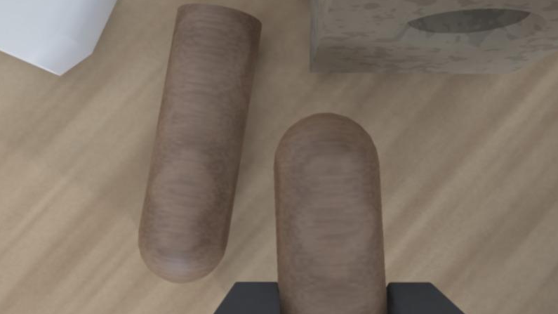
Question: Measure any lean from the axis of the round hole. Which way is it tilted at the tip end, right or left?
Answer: left
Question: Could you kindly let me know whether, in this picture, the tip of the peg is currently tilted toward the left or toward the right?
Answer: The tip is tilted toward the left.
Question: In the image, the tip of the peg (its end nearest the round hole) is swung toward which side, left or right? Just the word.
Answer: left
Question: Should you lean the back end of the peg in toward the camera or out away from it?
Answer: toward
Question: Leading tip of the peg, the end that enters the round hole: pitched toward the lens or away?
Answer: Toward the lens
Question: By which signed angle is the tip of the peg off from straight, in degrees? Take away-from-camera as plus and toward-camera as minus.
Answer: -2°
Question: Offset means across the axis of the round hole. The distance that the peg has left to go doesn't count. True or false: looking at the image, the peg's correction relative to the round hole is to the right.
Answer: True
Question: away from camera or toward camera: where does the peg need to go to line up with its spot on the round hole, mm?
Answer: toward camera, 3.0 mm
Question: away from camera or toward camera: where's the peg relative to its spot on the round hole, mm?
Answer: away from camera, 3.0 mm
